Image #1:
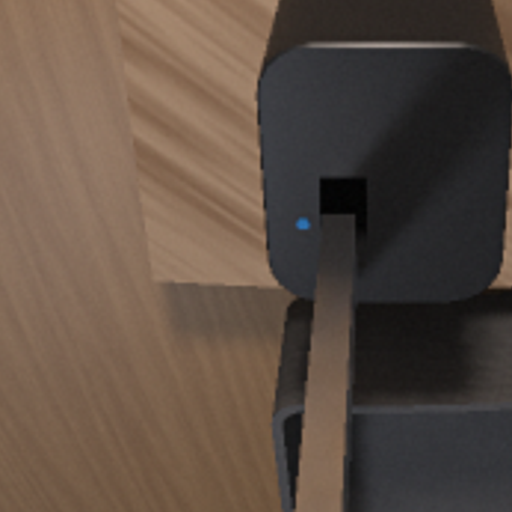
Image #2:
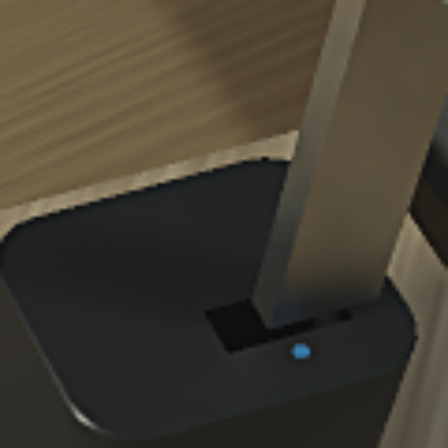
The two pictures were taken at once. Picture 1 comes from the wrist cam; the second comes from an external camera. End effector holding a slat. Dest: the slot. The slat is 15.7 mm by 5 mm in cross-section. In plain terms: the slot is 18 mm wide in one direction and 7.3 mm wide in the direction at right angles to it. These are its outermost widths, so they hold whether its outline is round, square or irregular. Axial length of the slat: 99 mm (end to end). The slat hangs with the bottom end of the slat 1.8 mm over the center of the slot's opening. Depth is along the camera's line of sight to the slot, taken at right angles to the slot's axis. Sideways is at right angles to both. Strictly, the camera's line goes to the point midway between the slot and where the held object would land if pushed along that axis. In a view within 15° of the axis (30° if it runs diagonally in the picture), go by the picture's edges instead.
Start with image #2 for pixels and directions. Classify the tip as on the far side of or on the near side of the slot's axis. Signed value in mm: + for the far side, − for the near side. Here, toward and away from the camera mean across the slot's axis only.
2
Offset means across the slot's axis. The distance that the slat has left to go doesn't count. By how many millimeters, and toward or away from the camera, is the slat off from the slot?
2 mm away from the camera.
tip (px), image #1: (340,252)
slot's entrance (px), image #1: (343,223)
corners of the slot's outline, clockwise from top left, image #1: (318,177), (366,177), (367,267), (322,266)
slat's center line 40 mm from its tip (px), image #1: (328,440)
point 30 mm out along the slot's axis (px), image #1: (335,353)
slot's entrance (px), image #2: (278,315)
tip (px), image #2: (314,301)
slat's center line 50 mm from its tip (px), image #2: (394,42)
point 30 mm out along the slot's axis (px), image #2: (321,168)
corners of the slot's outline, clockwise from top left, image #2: (202,311), (326,277), (353,318), (228,354)
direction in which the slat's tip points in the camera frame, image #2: [0.03, 0.64, 0.77]
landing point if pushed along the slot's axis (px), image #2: (311,309)
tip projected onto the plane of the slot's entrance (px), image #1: (340,246)
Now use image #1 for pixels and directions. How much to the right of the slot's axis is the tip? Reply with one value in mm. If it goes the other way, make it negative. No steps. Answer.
0
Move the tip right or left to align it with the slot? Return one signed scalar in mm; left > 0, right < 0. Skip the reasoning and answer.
0
